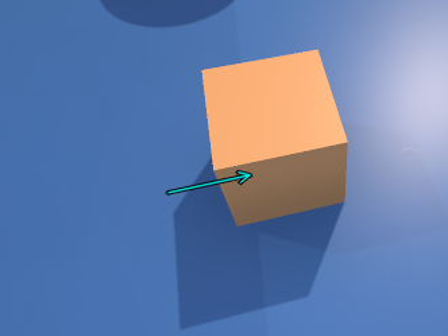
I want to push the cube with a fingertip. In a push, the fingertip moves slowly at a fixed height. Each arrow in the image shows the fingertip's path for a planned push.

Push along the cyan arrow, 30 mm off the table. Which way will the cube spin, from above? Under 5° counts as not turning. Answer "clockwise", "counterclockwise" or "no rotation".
counterclockwise

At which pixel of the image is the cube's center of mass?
[276, 139]

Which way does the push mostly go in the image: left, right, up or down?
right

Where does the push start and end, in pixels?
From [168, 192] to [249, 175]
